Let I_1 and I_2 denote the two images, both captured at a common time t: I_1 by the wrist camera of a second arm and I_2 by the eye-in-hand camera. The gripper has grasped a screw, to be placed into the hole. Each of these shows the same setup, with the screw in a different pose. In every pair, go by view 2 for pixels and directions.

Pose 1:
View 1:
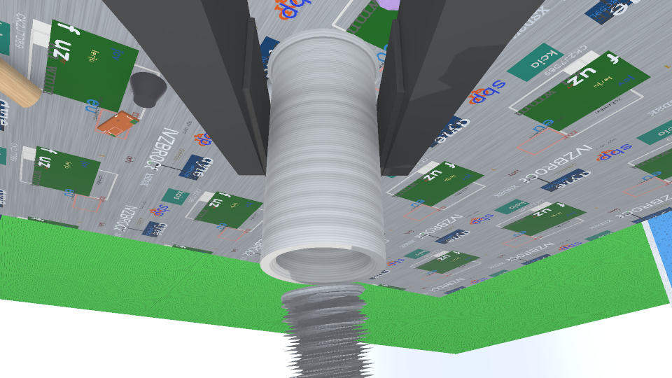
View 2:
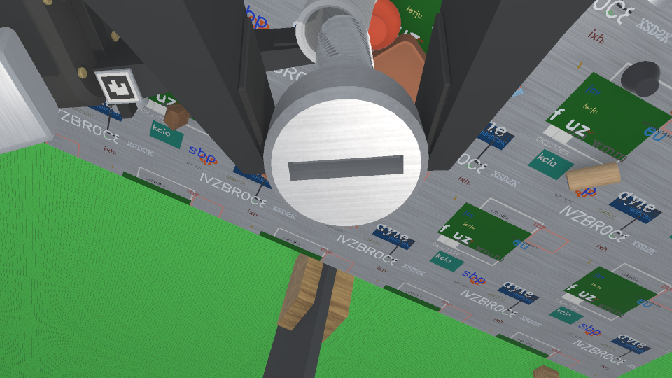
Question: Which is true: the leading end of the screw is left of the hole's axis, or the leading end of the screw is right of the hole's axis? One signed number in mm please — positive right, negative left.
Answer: 5
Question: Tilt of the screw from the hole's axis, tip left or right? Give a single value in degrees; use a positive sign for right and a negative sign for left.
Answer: -5.4
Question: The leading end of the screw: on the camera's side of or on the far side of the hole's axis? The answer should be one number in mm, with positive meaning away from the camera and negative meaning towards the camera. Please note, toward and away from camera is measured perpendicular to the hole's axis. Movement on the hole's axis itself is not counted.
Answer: -2
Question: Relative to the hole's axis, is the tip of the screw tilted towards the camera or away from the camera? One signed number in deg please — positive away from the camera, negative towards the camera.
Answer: 9.2
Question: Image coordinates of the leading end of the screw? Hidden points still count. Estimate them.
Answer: [343, 39]
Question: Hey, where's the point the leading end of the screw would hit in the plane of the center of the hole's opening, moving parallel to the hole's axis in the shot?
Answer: [344, 35]
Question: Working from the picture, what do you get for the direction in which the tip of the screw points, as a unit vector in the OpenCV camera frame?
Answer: [0.01, -0.57, 0.82]
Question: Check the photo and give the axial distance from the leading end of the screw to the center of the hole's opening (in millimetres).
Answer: 4 mm

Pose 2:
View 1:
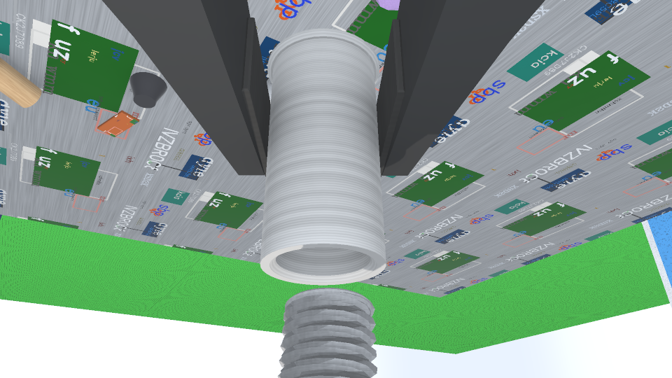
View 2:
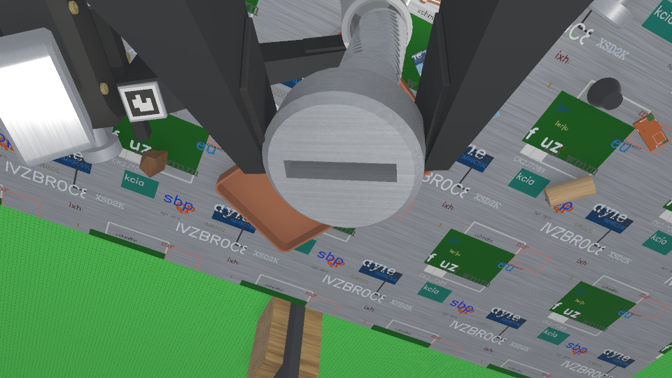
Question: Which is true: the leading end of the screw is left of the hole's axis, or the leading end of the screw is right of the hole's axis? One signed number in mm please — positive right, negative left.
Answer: 2
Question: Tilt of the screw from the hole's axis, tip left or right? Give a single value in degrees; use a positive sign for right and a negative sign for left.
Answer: 10.2
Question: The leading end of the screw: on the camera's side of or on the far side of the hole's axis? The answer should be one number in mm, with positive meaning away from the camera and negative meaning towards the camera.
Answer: -1
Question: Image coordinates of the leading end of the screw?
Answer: [382, 33]
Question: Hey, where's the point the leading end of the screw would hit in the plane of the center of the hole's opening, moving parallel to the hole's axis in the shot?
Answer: [380, 26]
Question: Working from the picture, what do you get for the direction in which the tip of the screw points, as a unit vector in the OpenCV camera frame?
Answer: [0.18, -0.59, 0.78]
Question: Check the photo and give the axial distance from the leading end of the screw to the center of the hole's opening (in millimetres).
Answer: 9 mm

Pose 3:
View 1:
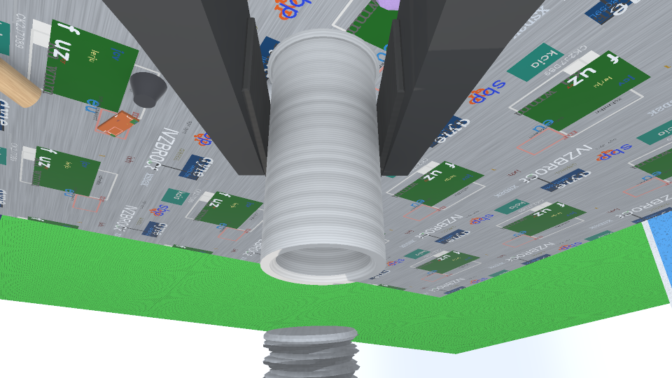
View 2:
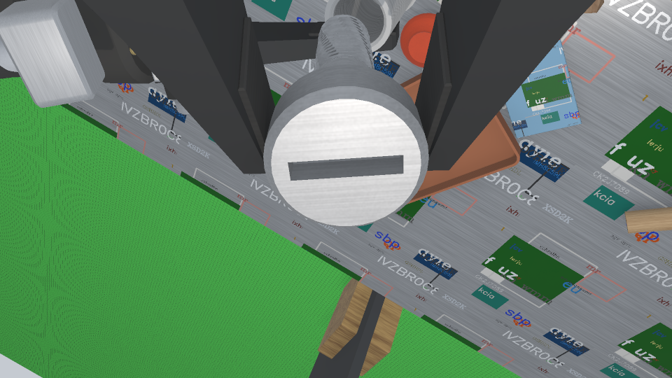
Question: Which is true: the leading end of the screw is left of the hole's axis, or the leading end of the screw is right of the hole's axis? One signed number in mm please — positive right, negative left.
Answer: -1
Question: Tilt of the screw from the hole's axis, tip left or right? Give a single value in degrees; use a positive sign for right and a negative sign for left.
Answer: -17.4
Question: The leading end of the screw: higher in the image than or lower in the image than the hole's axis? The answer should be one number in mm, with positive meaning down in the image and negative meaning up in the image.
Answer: 3
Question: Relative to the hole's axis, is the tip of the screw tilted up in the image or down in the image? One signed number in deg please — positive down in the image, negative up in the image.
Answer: 3.1
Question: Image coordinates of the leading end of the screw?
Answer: [343, 39]
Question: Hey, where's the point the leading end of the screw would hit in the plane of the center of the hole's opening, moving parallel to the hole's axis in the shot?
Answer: [353, 27]
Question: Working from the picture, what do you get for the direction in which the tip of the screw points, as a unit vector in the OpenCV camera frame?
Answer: [0.01, -0.57, 0.82]
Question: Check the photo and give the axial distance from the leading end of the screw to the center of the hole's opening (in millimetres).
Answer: 14 mm

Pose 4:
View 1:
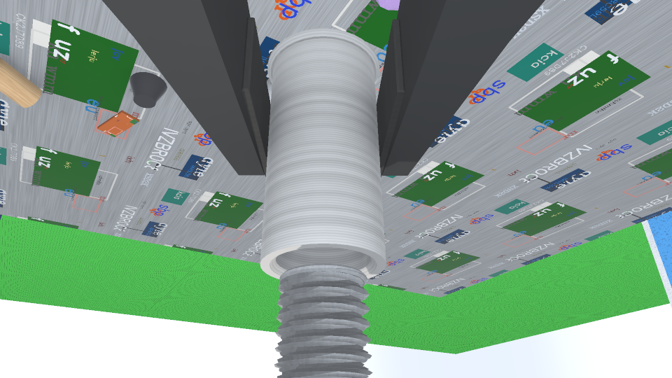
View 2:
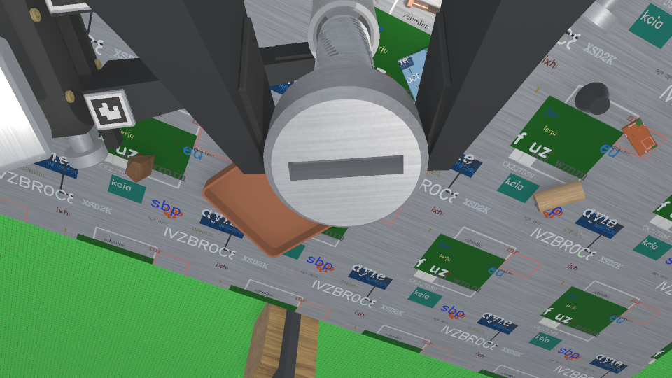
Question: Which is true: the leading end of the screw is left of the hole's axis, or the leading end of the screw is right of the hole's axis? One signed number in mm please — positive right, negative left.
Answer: 0
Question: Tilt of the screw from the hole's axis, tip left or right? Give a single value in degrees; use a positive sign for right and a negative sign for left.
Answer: 0.0
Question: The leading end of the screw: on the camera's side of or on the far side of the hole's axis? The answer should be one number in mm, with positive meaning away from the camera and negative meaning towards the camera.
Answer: 0
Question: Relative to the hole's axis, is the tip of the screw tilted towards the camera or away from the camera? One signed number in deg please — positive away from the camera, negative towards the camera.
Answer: 0.0
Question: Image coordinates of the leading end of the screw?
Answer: [343, 39]
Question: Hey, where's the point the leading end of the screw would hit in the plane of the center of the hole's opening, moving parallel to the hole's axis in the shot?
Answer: [343, 37]
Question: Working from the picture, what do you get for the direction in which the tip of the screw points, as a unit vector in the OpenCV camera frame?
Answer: [0.01, -0.57, 0.82]
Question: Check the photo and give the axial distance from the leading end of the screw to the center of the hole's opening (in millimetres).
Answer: 2 mm
